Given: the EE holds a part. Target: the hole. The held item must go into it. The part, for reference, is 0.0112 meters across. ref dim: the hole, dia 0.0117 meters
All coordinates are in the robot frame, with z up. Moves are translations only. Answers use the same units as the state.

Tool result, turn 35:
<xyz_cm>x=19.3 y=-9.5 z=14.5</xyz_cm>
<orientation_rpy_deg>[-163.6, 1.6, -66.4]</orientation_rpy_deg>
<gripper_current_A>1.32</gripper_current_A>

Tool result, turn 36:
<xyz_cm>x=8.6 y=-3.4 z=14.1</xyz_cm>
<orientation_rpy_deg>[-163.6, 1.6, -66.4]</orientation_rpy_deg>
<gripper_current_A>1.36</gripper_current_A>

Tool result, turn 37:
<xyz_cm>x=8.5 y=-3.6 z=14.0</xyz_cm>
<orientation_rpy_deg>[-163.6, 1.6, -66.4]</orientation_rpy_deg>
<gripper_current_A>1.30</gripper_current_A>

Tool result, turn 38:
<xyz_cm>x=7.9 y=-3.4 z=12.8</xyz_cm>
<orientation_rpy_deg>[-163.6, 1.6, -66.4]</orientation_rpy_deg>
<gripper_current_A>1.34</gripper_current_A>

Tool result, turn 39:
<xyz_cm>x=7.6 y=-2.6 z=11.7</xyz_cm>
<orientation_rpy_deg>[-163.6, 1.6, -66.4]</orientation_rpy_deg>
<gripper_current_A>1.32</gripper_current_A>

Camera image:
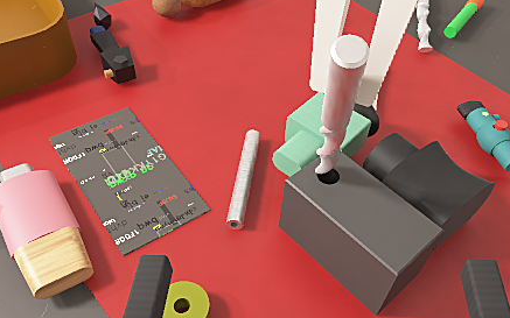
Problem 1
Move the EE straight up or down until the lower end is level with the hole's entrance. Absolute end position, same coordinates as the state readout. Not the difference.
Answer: x=7.6 y=-2.6 z=11.5
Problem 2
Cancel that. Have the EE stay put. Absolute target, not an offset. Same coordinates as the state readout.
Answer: x=7.6 y=-2.6 z=11.7
